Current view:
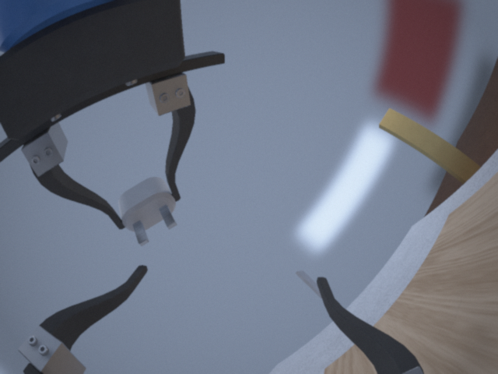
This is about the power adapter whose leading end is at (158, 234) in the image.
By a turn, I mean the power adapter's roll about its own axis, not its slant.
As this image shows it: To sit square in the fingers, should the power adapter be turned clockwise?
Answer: Yes
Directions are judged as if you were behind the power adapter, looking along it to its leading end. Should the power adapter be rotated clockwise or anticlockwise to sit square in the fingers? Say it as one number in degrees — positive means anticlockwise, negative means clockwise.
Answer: 6
